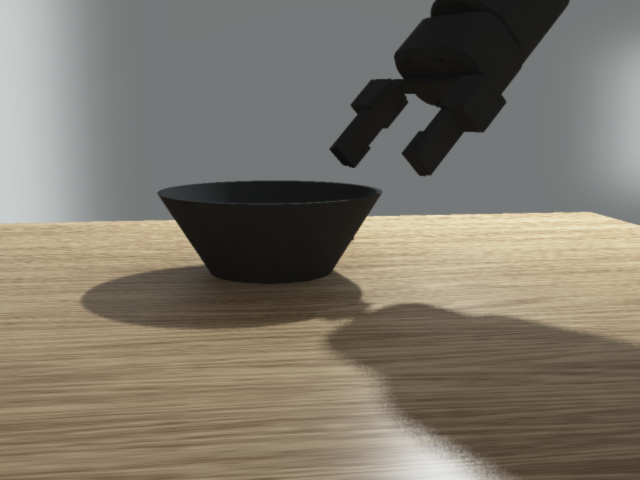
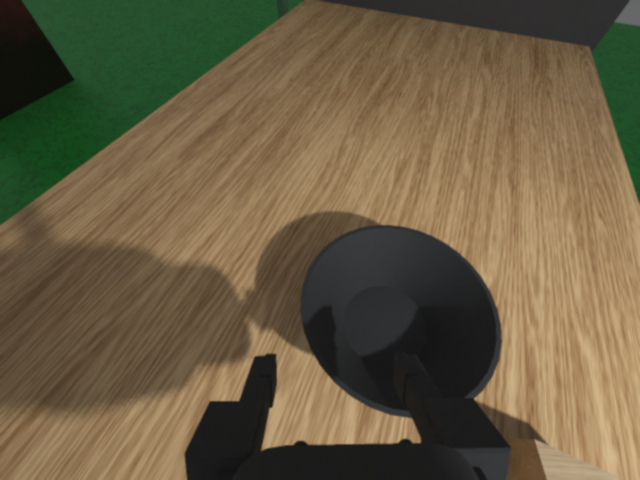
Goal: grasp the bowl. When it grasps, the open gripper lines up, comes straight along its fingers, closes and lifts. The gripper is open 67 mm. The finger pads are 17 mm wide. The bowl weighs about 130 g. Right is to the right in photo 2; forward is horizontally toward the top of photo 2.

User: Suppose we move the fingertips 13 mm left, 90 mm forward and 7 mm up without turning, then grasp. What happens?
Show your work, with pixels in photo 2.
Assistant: Open fingertips: (268, 233) and (360, 233)
Their height above the table: 79 mm
Way in: clear.
Between the pads: nothing. They close 30 mm to the side of it.
Answer: The fingers miss it, and close on air.

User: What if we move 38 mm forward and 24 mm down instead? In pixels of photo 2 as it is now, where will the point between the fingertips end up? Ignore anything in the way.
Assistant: (331, 317)

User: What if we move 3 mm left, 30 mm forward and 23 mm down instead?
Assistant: (327, 327)
